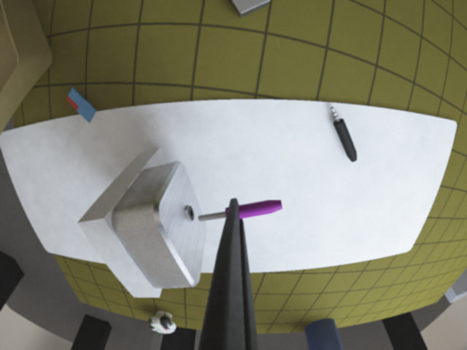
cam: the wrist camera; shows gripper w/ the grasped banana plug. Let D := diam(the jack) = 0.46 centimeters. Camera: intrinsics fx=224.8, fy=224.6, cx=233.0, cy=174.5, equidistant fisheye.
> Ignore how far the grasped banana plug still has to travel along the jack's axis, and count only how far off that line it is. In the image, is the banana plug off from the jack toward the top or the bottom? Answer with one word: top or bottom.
bottom

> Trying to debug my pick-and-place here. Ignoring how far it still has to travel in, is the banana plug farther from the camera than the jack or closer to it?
Closer

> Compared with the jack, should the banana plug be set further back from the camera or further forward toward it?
Further back

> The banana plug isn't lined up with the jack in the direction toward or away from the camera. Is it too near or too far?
Too near
